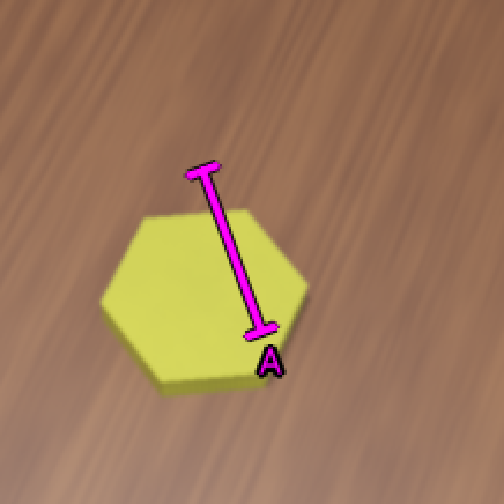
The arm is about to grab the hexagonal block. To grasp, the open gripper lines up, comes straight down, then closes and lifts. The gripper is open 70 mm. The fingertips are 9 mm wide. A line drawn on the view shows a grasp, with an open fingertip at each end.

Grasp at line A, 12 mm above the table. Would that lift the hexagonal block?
No.
